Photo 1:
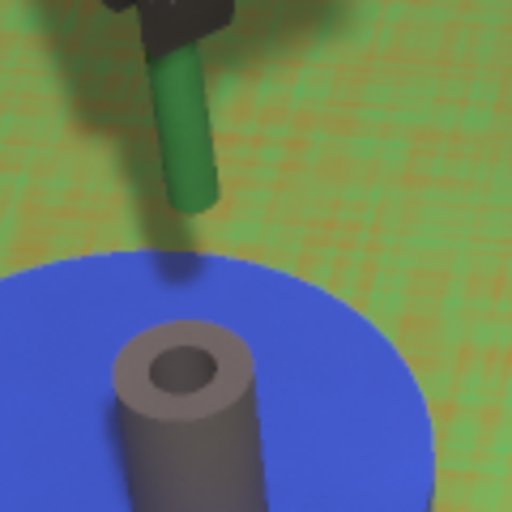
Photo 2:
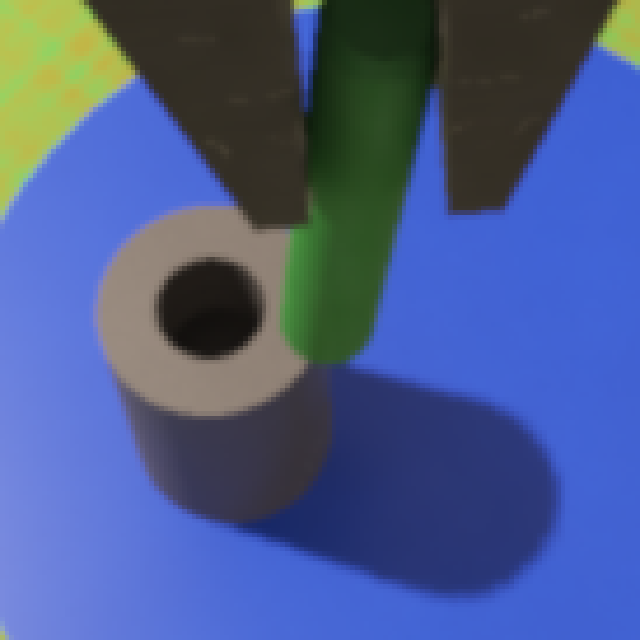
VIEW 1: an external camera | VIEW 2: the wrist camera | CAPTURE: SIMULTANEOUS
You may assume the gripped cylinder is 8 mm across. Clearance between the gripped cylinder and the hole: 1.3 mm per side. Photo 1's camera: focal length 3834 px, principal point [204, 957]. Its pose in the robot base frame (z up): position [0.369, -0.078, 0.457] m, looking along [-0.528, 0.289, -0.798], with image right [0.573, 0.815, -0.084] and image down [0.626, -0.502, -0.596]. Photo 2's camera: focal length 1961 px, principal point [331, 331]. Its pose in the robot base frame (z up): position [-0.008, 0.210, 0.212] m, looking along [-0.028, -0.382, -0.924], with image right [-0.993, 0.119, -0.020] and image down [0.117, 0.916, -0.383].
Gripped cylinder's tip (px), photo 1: [195, 201]
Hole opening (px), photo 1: [182, 370]
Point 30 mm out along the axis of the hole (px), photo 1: [164, 224]
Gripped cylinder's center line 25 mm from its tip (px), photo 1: [174, 65]
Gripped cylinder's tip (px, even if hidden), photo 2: [327, 324]
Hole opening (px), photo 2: [210, 308]
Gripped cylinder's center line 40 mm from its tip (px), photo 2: [369, 89]
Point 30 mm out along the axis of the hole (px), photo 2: [182, 162]
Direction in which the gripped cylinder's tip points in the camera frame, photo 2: [-0.07, 0.38, 0.92]
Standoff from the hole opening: 2.04 cm
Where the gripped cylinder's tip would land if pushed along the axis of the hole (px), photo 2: [331, 409]
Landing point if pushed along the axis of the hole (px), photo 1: [206, 300]

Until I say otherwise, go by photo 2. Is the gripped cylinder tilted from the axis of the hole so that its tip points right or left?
Left

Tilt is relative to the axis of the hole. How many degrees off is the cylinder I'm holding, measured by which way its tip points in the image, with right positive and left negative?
-5°

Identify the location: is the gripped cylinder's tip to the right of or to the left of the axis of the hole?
Right

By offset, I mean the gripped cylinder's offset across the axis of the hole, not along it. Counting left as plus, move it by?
10.1 mm

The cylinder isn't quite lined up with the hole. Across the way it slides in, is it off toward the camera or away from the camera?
toward

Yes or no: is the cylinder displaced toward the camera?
Yes

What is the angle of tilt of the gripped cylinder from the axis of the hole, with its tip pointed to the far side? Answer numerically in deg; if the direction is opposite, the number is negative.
1

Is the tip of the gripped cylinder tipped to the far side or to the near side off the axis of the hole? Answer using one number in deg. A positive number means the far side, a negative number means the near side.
1

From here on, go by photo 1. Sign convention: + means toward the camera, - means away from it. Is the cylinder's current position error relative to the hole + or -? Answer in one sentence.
The error is -.

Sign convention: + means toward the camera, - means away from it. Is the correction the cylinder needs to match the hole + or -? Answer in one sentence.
The correction is +.
